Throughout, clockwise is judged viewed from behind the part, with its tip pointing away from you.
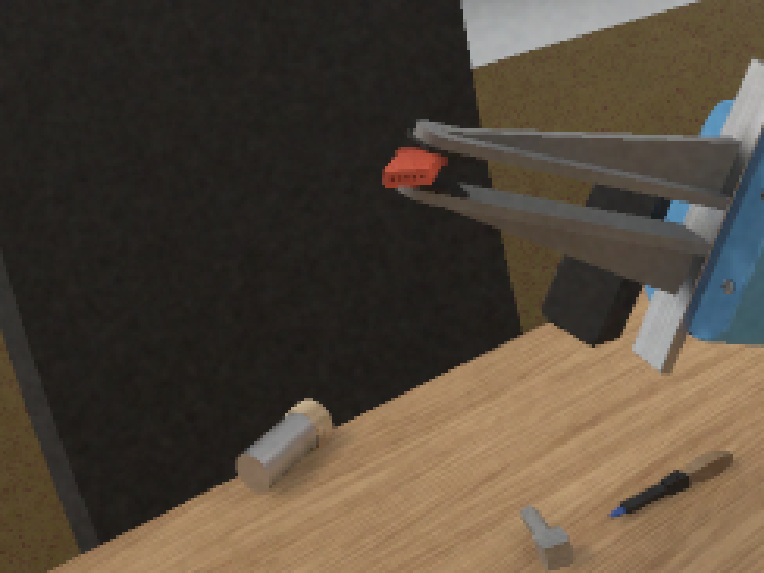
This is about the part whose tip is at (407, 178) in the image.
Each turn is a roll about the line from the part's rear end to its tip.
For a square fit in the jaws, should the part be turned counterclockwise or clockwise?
counterclockwise

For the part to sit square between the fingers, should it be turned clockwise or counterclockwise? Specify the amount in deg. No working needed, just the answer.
counterclockwise, 27°
